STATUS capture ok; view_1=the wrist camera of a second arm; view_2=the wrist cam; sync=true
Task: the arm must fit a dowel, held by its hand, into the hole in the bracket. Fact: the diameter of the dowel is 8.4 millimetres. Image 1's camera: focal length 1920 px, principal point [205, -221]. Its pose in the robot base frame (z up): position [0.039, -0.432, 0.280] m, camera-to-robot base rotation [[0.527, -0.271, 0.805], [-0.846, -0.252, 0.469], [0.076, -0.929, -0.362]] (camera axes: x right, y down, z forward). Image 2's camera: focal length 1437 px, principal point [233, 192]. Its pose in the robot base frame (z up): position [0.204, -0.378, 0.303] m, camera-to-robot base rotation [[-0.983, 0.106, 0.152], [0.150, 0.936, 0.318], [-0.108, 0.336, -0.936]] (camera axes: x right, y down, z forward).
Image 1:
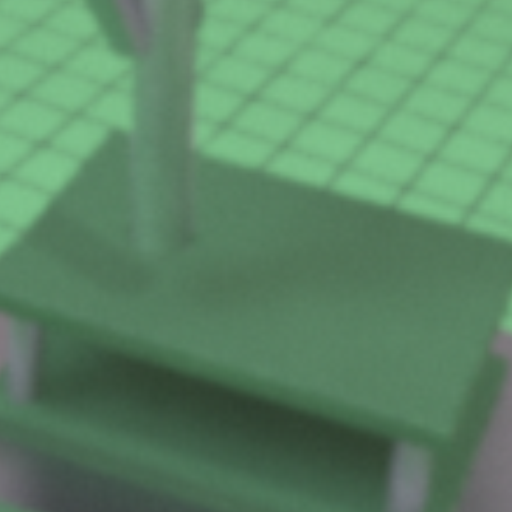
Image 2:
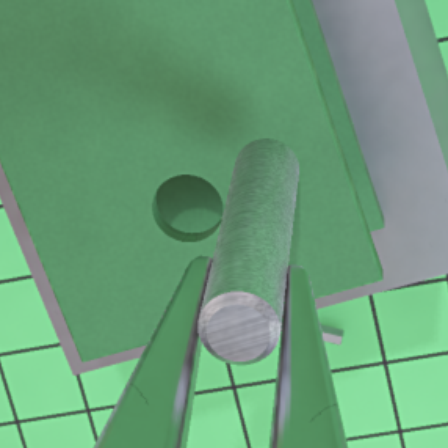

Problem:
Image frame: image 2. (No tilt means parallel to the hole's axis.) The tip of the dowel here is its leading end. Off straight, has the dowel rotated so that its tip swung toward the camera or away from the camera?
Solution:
Toward the camera
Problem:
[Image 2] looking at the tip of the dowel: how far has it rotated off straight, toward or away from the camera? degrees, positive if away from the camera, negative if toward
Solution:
-2°
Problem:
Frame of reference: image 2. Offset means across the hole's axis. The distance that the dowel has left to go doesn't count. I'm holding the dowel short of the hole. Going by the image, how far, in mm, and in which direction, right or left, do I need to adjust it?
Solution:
8.3 mm, left
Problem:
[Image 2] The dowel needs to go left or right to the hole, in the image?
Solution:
Left
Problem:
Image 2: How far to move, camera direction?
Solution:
12.7 mm away from the camera.
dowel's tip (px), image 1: [160, 243]
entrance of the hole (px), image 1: [161, 233]
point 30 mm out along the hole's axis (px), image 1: [176, 51]
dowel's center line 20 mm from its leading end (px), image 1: [163, 114]
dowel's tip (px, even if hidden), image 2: [267, 166]
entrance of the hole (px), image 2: [187, 208]
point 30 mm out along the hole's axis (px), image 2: [152, 296]
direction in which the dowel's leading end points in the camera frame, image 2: [0.09, -0.38, 0.92]
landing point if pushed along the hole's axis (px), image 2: [272, 145]
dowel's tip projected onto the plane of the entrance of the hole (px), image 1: [156, 298]
